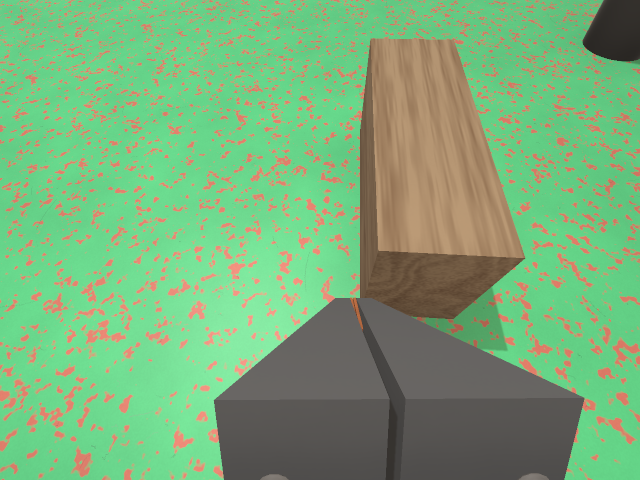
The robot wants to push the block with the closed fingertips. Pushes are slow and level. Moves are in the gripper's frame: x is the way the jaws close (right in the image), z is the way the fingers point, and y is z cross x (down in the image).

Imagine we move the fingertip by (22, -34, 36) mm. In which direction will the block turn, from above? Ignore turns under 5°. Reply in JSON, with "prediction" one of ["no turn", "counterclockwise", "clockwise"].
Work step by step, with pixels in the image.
The push goes from (352, 315) to (394, 207).
In the image, it goes mostly up.
The center of mass is at (409, 169). Projected to the push's height, it's at (414, 154).
The push's line passes through the center of mass.
Pushing up, through the center of mass, slides it with almost no turn.
Answer: {"prediction": "no turn"}
